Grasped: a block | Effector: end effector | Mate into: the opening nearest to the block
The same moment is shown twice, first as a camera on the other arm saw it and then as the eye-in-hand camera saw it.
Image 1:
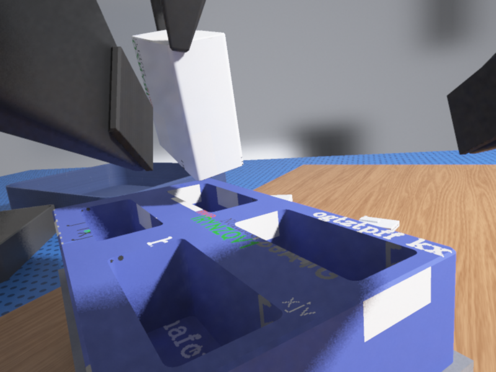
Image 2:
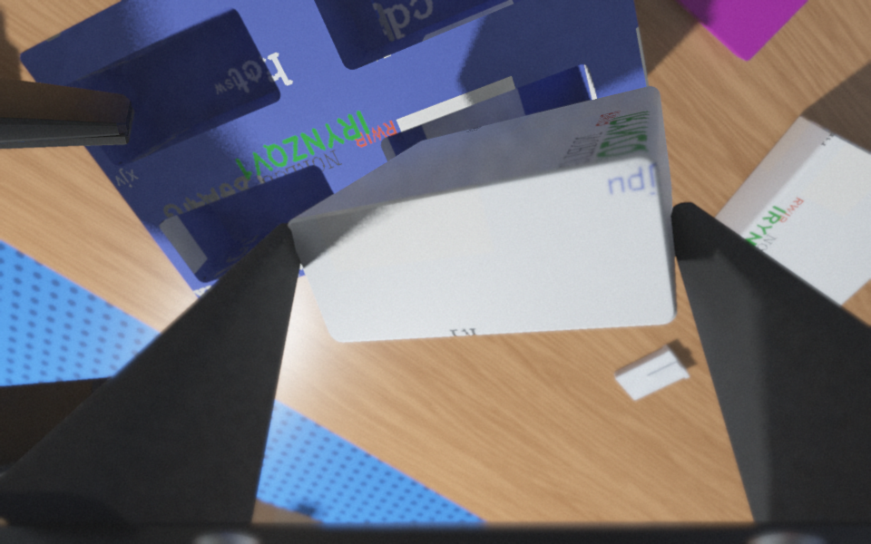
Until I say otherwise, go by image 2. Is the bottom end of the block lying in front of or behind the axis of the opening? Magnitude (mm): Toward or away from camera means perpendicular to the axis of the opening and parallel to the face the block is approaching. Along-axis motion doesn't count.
in front, 0.1 mm
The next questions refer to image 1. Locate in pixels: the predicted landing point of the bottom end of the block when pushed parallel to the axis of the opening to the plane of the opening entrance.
(202,191)
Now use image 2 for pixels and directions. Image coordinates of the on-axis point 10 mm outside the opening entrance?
(492,159)
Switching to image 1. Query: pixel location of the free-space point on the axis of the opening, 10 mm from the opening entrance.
(205,175)
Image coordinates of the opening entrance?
(207,195)
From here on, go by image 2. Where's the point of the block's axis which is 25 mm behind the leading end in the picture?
(509,200)
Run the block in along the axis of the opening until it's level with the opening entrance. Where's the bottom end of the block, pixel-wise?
(529,138)
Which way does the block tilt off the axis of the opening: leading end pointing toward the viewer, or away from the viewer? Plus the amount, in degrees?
away, 8.2°
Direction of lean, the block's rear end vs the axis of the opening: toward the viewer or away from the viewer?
toward
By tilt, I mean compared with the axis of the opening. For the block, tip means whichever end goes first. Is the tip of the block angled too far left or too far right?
Too far right
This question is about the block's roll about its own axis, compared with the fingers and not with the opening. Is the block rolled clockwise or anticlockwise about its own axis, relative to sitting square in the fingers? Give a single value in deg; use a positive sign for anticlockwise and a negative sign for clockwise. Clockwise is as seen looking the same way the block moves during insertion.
12.5
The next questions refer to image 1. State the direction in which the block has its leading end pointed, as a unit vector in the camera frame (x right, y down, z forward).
[0.11, 0.87, 0.48]
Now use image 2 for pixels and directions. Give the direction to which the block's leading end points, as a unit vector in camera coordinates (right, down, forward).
[0.36, -0.43, 0.83]
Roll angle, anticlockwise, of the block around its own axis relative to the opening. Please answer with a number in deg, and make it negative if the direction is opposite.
-3.3
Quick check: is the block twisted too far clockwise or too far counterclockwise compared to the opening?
clockwise
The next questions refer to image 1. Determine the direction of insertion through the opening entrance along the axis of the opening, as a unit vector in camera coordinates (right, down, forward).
[0.09, 0.98, 0.20]
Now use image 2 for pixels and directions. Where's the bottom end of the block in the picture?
(535,165)
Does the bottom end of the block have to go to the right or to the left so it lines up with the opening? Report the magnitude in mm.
left, 9.8 mm
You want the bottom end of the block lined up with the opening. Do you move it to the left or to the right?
left
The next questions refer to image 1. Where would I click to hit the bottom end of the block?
(197,153)
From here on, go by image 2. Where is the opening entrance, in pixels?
(492,145)
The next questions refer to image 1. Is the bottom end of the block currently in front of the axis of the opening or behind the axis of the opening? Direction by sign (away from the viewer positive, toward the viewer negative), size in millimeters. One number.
9.5
